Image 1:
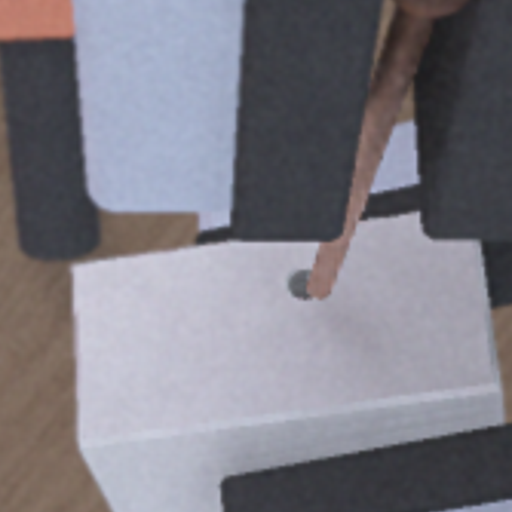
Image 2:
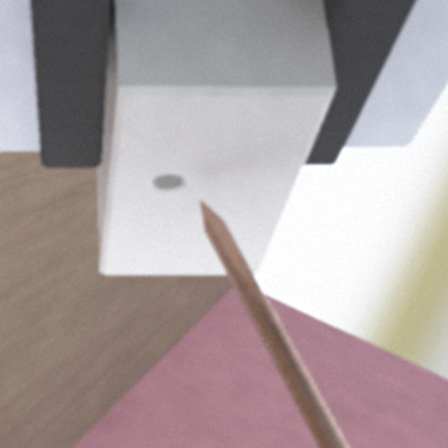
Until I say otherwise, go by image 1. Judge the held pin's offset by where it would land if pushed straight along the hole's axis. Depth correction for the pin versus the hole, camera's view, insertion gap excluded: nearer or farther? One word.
farther

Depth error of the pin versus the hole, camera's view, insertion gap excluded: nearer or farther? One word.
nearer

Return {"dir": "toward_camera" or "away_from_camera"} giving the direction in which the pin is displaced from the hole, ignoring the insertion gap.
{"dir": "toward_camera"}

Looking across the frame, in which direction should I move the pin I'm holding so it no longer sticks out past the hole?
To the left.

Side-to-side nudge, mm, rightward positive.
-0.6 mm

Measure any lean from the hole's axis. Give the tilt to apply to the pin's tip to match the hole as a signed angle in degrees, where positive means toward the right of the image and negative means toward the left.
+7.2°

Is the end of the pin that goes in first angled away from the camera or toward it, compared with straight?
away

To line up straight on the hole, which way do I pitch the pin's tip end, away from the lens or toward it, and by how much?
Toward the lens, 19.6°

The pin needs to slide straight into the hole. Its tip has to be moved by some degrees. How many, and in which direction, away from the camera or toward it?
19.6 degrees, toward the camera.
